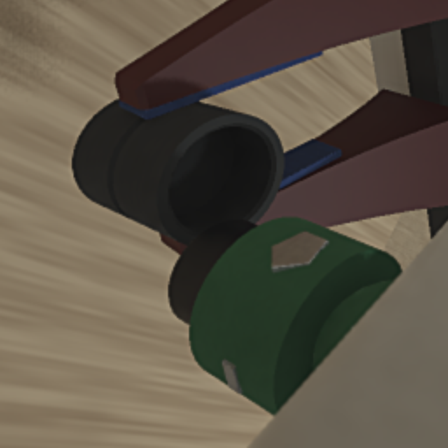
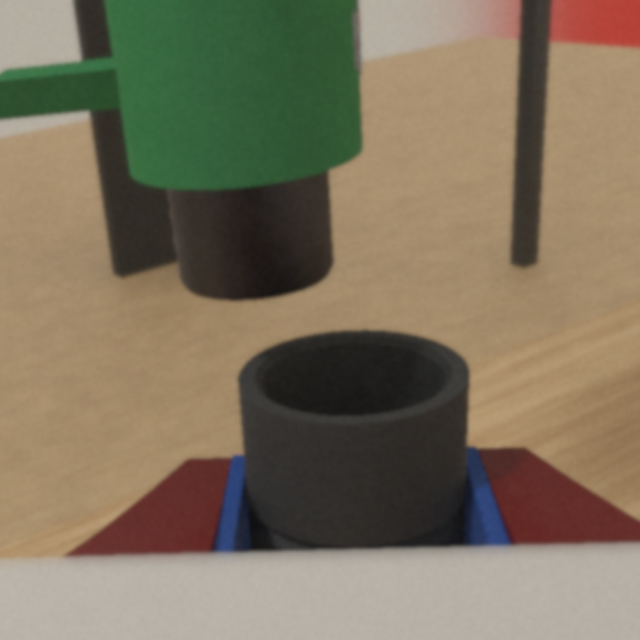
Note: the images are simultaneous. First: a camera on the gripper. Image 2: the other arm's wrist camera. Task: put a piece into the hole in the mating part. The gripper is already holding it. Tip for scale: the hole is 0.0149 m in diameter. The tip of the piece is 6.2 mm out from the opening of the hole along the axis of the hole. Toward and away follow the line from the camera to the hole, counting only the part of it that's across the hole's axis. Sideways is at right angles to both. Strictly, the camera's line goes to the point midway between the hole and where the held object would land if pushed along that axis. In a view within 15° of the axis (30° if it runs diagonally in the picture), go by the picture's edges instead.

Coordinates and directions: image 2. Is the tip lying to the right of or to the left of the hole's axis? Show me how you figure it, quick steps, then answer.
Tip at (256, 275), hole at (352, 372)
Gap along the axis ≈ 6.2 mm
Pushed straight in, it lands at (261, 343)
Its miss has a component of 89.1 px left
Scale that way ≈ 11.88 px/mm
Offset = 89.1 / 11.88 = 7.5 mm
Answer: left

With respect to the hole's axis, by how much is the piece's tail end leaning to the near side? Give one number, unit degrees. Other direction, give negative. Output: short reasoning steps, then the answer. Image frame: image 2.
If it were straight, the piece would be seen about 71° from end-on
It's seen about 72° from end-on
Its tail end leans 72 - 71 = 1° to the far side, so its tip points to the near side
Answer: -1

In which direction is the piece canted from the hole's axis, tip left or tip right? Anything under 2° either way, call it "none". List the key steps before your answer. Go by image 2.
Tip at (256, 275)
20 mm back along its center line: (232, 20)
If it were straight, that would be at (239, 20)
The difference has a component of 7.2 px left
At about 13.22 px/mm, that's 7.2 / 13.22 = 0.5 mm
Its tail end leans asin(0.5 / 20) = 1° that way, so its tip points right
Answer: none

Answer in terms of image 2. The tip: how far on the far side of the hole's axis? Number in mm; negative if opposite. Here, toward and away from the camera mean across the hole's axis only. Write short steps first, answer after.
Image 2: tip at (256, 275), hole at (352, 372)
Image 1: tip at (217, 269), hole at (226, 179)
Let g be the gap along the axis, d the offset away from image 2's camera, and s the offset to the right in image 2
s ≈ -7.5 mm
In image 2 it looks 8.5 mm out along the axis: 0.91 g + 0.4 d + 0.02 s = 8.5
In image 1 it looks 4.3 mm out along the axis: 0.6 g - 0.53 d - 0.59 s = 4.3
Solving: g = 6.3 mm, d = 7.3 mm
Answer: 7.3
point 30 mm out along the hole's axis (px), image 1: (381, 234)
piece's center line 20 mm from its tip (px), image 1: (323, 323)
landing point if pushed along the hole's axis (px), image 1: (190, 256)

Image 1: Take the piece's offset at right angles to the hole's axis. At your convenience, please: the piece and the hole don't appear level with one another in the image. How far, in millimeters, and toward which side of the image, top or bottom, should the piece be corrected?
Toward the top, 10.4 mm

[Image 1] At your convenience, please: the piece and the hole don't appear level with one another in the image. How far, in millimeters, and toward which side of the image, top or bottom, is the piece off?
Toward the bottom, 10.4 mm
